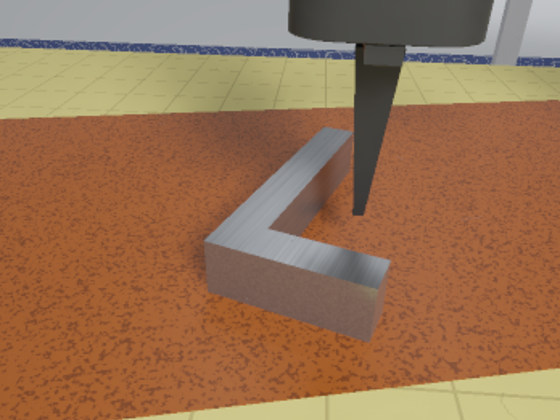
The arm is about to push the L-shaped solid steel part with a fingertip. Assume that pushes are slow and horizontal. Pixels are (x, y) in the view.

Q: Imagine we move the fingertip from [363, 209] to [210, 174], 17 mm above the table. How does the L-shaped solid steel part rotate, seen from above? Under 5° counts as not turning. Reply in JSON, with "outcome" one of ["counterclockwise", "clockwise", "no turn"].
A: {"outcome": "counterclockwise"}
